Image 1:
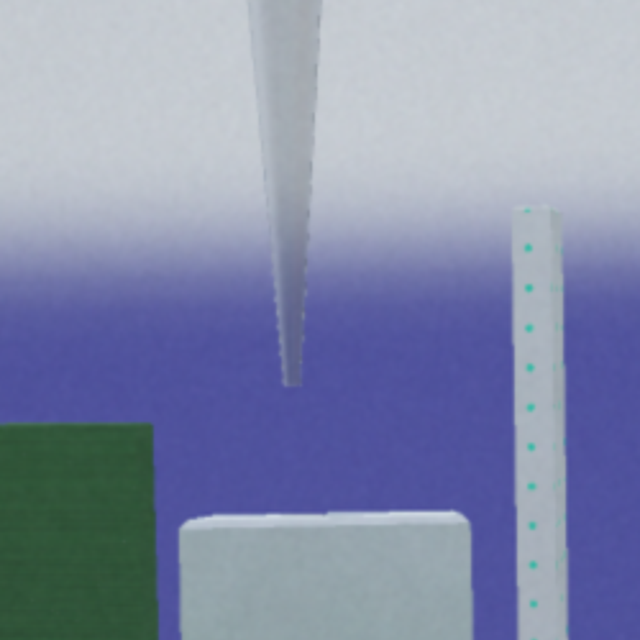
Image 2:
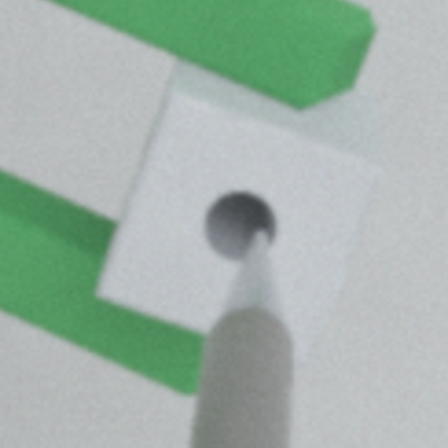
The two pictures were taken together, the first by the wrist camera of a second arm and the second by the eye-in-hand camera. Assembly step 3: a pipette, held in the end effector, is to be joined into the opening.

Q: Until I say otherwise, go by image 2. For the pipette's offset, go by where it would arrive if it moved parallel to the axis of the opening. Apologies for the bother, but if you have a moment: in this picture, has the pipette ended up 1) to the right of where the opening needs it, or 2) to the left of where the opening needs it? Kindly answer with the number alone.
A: 1
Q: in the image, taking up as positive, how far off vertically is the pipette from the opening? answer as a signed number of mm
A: +1.6 mm
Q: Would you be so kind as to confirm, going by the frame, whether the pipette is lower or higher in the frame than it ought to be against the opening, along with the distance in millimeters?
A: Higher, 1.6 mm
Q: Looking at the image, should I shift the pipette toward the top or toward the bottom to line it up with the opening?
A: Shift it toward the bottom of the image.
